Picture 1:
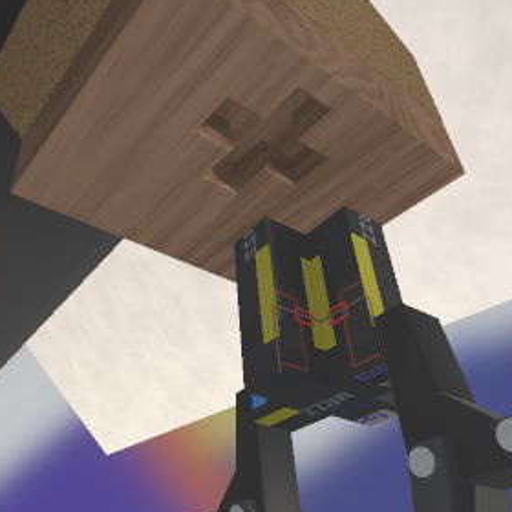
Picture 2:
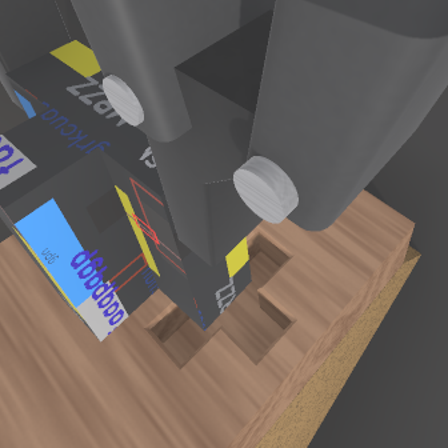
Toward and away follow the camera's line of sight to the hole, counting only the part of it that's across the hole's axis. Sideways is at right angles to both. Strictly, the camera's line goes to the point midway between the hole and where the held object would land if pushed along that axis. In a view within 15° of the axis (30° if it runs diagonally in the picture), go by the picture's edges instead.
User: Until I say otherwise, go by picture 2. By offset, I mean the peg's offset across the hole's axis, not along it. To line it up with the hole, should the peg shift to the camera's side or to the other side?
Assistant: the other side
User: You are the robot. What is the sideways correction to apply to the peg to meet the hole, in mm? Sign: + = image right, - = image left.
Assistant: +9.5 mm
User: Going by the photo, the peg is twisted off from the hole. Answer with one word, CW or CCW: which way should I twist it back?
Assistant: CW
